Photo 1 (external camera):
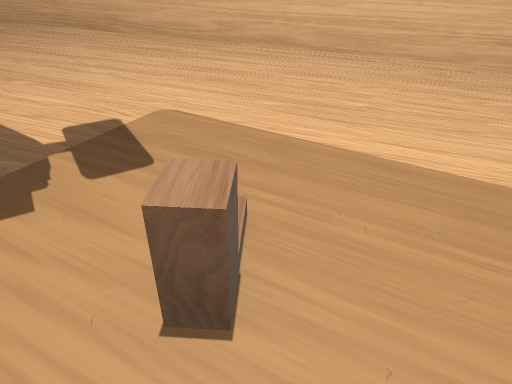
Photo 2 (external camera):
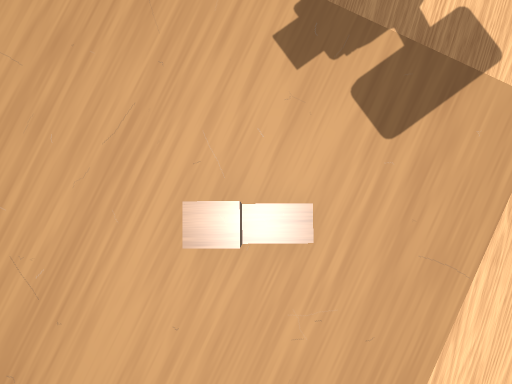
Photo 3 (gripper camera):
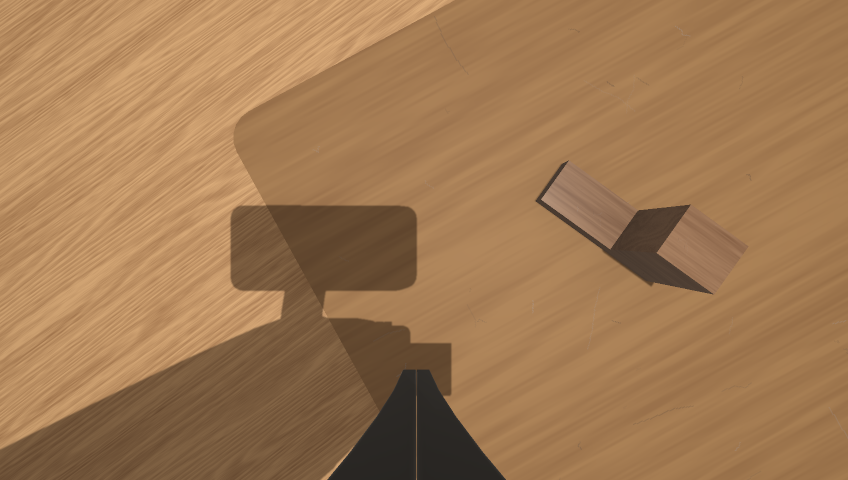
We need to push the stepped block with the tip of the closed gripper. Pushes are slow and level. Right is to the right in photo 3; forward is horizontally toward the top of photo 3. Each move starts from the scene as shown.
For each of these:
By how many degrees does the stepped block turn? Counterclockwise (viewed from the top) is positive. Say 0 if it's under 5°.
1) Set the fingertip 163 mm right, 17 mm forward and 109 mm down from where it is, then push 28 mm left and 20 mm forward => 0
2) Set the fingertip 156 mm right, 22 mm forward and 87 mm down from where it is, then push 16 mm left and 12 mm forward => 0
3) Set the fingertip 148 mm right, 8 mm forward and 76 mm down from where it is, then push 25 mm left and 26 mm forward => -11
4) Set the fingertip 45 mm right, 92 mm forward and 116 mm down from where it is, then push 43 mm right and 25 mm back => 0
